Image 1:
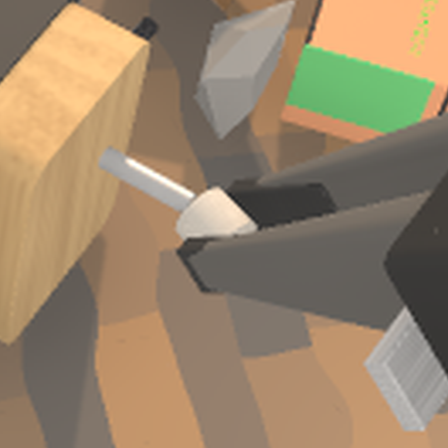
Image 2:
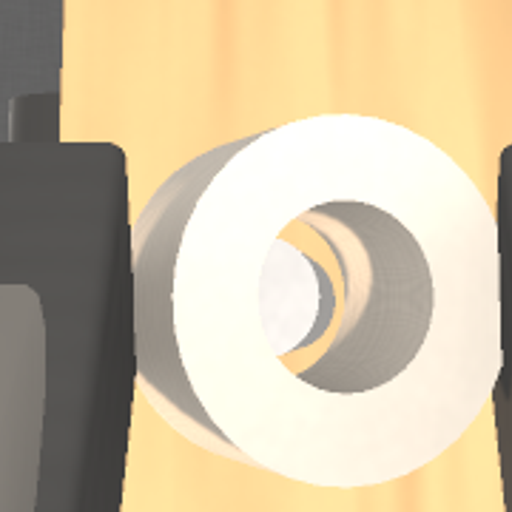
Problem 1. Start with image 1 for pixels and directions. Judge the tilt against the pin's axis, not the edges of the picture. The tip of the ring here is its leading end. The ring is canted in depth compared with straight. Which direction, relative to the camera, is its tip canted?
Away from the camera
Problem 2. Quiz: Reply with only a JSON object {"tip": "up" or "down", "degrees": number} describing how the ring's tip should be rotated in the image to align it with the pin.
{"tip": "down", "degrees": 14.9}
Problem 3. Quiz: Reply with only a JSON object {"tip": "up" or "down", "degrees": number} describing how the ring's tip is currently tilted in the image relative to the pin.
{"tip": "up", "degrees": 14.9}
